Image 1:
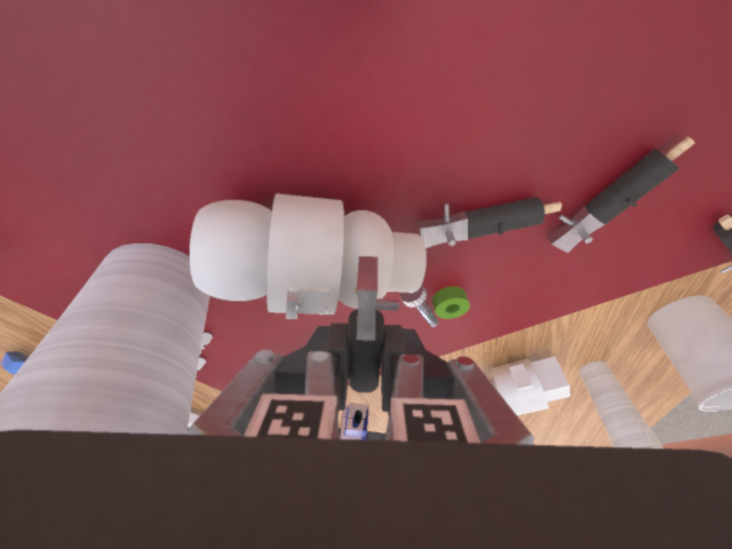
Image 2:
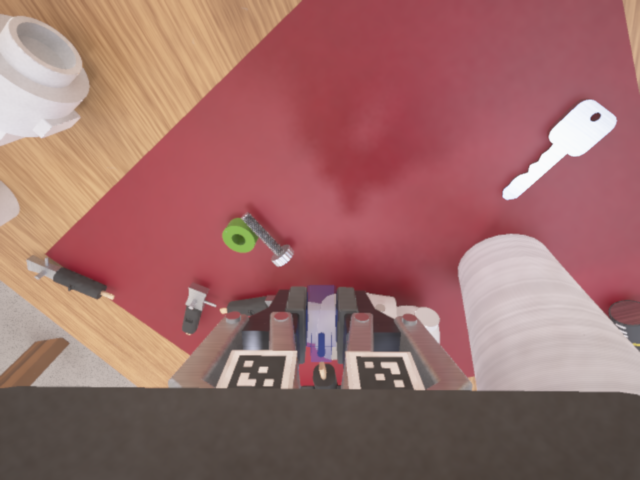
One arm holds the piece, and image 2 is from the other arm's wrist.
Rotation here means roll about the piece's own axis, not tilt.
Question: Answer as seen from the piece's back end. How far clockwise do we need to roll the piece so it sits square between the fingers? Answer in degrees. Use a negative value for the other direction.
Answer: 0
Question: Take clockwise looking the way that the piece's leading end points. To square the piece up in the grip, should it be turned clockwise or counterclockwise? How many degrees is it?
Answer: 0°
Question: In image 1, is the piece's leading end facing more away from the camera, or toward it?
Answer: away
